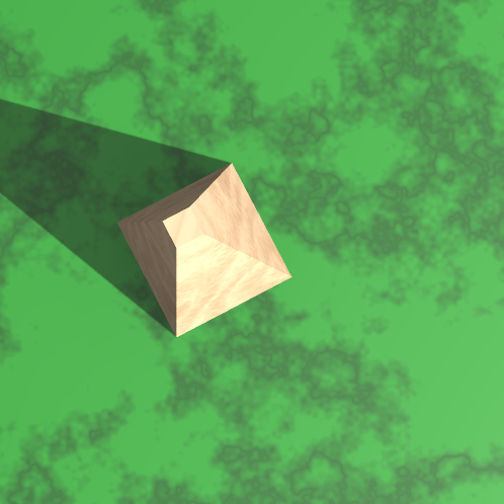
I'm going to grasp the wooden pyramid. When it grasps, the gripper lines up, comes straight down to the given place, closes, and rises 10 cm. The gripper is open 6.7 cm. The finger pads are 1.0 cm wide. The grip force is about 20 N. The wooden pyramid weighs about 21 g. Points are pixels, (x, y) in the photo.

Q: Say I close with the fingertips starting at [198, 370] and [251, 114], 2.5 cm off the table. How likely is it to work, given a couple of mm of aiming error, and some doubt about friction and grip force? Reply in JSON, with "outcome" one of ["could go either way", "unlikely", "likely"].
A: {"outcome": "could go either way"}
